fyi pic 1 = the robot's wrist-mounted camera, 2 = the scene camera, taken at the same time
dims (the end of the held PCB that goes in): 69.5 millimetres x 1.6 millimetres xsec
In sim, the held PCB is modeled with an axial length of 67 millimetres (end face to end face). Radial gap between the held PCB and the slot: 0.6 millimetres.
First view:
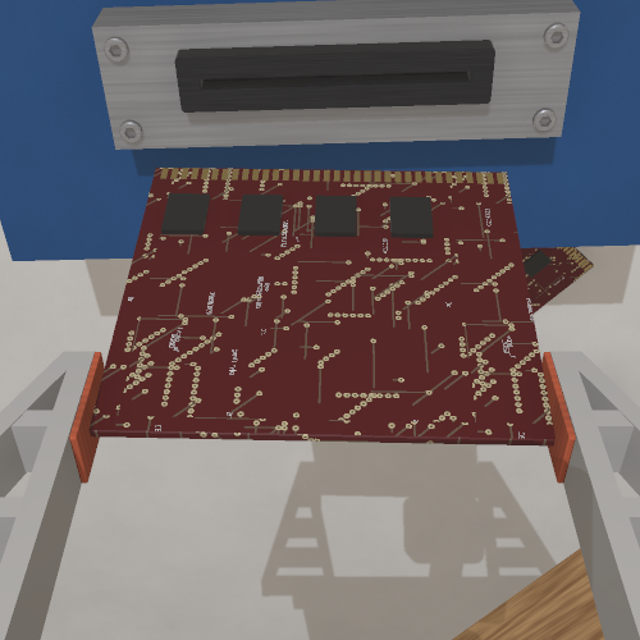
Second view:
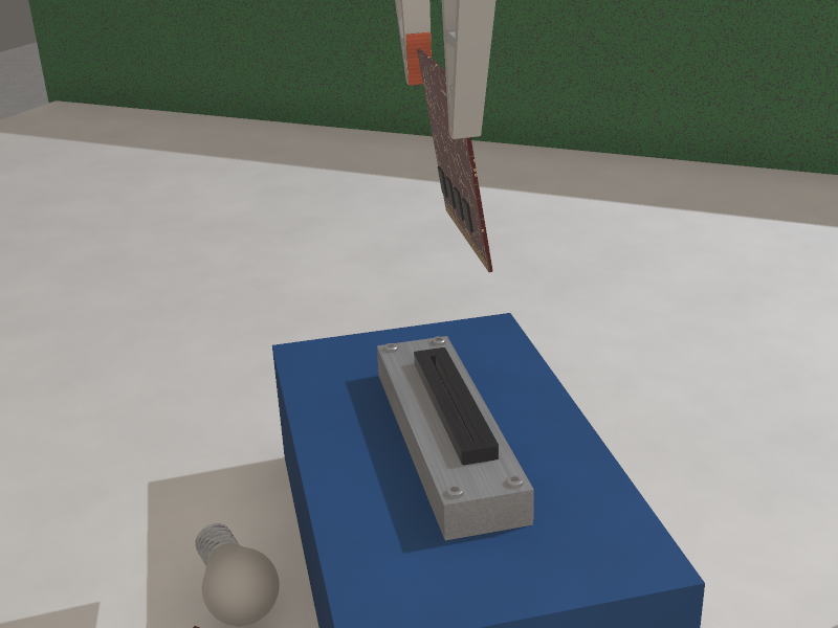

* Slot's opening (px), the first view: (335, 81)
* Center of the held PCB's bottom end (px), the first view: (330, 172)
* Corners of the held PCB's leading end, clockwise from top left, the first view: (162, 166), (499, 171), (498, 178), (164, 173)
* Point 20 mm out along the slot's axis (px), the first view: (335, 112)
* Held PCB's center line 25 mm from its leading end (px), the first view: (327, 254)
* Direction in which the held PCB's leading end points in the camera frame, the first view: [0.03, -0.76, 0.65]
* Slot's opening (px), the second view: (452, 394)
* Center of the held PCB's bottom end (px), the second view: (467, 239)
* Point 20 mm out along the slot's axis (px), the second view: (451, 351)
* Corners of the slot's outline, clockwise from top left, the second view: (429, 356), (435, 355), (479, 439), (472, 440)
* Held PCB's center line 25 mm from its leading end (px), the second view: (457, 178)
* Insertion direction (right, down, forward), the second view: [0.03, 0.90, 0.44]
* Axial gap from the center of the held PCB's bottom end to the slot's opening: 67.2 mm
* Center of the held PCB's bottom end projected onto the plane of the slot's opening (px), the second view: (470, 390)
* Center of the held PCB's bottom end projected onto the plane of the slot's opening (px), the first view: (329, 51)
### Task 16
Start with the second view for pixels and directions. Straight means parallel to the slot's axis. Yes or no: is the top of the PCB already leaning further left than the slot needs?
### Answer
yes
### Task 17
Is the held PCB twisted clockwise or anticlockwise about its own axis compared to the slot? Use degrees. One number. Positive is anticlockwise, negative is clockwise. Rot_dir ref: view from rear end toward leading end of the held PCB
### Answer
-1.7
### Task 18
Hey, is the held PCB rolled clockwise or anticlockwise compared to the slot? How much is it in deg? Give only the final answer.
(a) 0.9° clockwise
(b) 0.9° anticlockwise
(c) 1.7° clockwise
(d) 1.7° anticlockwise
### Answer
c
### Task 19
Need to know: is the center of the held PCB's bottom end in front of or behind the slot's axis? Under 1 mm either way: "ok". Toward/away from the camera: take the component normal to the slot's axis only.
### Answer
Behind
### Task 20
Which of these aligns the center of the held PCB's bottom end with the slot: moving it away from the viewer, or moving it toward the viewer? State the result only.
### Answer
Toward
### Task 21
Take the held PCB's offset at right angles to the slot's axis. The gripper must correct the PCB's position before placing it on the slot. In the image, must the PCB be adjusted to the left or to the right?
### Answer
To the left
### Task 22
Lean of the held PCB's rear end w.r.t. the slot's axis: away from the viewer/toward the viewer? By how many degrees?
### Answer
0.3° toward
